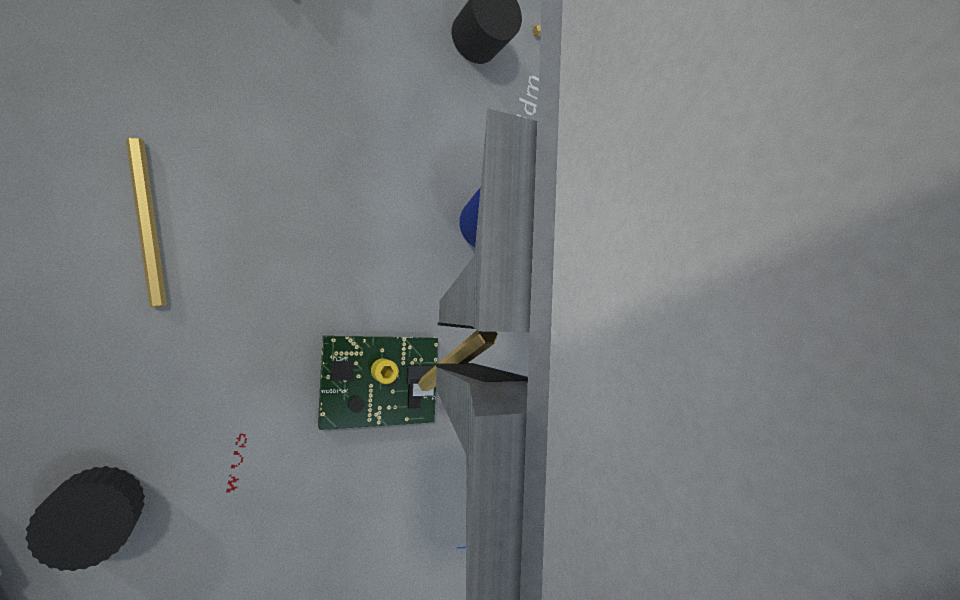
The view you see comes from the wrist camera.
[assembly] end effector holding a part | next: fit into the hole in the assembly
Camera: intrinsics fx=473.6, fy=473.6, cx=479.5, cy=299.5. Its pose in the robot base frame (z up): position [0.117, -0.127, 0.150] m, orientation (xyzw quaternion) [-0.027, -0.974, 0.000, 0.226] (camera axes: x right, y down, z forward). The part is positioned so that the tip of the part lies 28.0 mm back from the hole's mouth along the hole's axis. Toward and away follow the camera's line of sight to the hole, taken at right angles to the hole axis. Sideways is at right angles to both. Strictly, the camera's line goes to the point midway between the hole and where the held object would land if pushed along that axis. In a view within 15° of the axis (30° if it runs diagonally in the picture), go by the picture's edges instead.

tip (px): [425, 384]
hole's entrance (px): [387, 372]
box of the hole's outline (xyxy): [380, 366, 393, 378]
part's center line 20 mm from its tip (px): [446, 367]
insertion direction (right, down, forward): [-0.44, 0.01, 0.90]
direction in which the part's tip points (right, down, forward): [-0.36, 0.36, 0.86]
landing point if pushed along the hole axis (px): [397, 372]
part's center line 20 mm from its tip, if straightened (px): [452, 396]
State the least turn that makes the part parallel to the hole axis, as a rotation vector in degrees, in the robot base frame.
[-20, -2, 0]
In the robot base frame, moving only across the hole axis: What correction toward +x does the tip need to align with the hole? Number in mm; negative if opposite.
3.5
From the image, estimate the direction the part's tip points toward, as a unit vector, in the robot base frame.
[-0.04, 0.35, -0.94]
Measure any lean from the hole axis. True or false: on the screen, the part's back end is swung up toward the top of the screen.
True
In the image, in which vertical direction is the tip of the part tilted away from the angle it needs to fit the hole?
Down
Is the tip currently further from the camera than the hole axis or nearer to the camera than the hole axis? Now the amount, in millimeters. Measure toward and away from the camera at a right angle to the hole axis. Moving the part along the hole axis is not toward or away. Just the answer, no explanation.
3.2 mm further
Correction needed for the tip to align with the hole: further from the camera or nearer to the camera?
nearer
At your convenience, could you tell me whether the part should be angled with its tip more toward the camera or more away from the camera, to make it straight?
Toward
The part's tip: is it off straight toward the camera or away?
Away, by 13°.
